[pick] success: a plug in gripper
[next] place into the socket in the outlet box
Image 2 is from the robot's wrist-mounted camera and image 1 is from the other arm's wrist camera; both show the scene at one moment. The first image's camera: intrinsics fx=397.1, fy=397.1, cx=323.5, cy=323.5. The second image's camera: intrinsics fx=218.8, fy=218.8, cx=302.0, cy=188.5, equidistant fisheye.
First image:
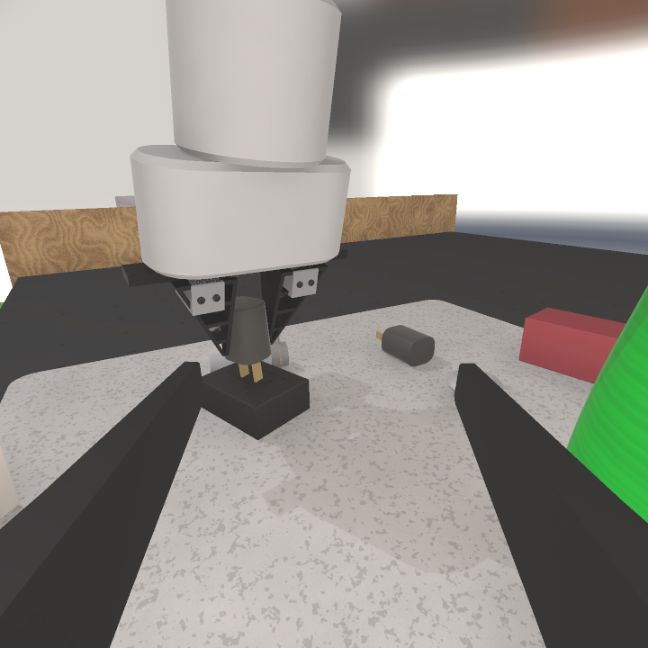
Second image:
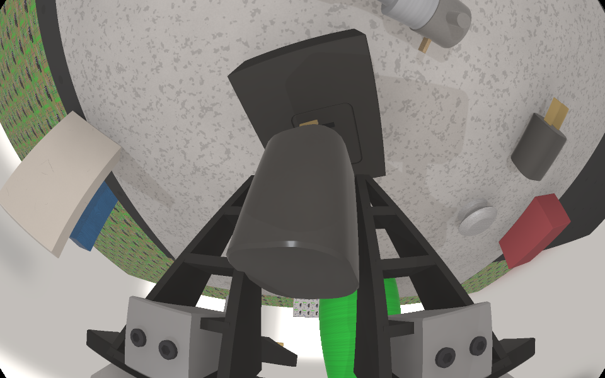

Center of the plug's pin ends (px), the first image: (251, 378)
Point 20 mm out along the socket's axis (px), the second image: (332, 177)
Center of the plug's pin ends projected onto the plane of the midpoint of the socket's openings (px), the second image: (315, 135)
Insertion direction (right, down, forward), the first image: [0.02, 0.94, 0.34]
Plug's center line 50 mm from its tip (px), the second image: (297, 273)
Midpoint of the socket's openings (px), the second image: (329, 140)
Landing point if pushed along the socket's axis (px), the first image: (252, 380)
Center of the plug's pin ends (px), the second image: (315, 137)
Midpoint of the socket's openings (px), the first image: (260, 379)
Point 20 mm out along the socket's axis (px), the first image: (258, 351)
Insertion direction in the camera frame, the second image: [0.05, -0.73, 0.69]
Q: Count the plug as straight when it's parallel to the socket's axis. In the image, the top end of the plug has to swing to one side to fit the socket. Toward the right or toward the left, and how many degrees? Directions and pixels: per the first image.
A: Toward the right, 4°
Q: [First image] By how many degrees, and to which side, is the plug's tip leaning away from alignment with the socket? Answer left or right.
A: 4 degrees, right
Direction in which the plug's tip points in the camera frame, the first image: [0.07, 0.93, 0.36]
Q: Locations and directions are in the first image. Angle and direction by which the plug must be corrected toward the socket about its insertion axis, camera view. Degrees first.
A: 3° clockwise
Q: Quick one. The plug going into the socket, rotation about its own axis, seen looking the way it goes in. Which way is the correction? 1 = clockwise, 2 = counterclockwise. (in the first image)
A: 1
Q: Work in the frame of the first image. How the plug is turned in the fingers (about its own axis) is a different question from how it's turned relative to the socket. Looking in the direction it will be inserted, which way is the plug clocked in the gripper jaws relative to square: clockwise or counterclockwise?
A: Counterclockwise
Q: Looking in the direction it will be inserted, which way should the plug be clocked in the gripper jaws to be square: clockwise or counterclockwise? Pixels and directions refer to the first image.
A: Clockwise
